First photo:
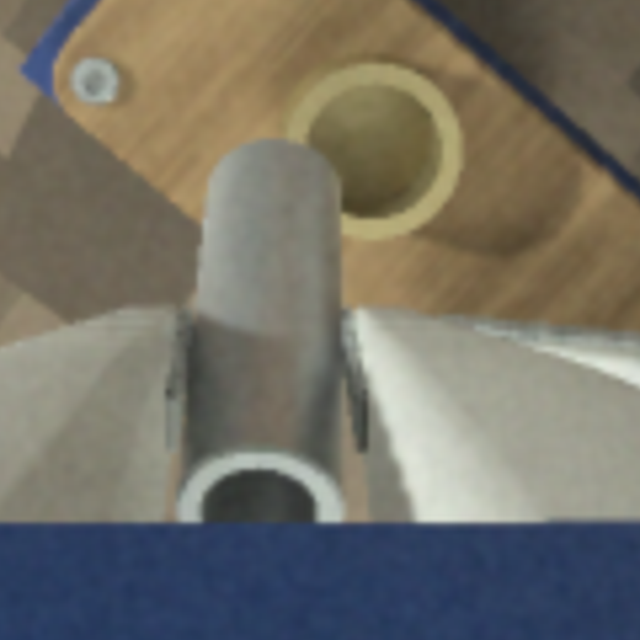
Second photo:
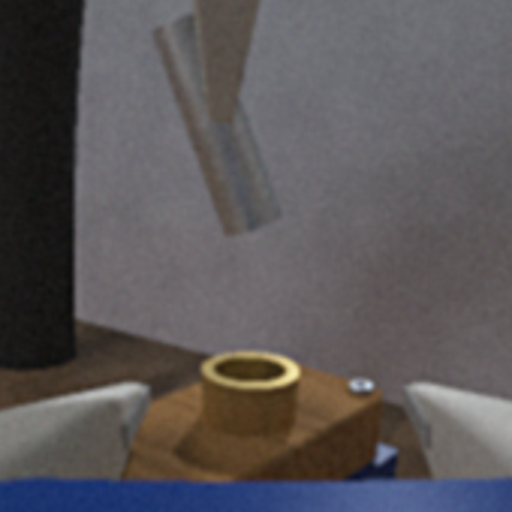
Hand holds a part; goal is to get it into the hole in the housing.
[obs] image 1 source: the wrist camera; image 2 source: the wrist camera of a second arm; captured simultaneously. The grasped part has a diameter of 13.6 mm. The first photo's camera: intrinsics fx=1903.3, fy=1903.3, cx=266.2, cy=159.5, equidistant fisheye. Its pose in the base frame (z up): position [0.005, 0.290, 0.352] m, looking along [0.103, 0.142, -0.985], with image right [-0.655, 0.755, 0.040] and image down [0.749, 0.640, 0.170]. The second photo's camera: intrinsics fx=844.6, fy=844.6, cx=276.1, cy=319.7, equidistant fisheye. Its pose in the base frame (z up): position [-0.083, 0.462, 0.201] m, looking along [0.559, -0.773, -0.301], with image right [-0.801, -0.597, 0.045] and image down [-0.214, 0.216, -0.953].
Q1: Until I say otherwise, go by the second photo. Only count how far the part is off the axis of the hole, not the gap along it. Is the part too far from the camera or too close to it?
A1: Too far from the camera, by 13 mm.
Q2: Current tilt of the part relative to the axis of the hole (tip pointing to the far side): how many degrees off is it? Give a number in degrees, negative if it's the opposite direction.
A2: -3
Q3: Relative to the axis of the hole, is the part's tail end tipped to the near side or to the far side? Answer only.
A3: Far side
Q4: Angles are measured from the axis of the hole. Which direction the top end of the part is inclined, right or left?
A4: It is inclined to the left.
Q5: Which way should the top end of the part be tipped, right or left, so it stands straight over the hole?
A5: It should be tipped right.
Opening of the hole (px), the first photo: (374, 152)
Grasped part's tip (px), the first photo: (274, 196)
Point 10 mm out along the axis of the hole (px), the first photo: (382, 167)
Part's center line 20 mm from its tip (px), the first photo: (268, 314)
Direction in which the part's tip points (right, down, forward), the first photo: [0.03, -0.52, 0.85]
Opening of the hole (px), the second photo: (250, 369)
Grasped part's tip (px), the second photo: (254, 225)
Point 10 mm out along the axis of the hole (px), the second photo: (252, 324)
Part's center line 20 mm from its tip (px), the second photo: (222, 138)
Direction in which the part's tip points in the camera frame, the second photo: [0.33, 0.91, 0.25]
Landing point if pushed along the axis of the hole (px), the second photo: (249, 348)
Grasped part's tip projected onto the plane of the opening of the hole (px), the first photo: (263, 150)
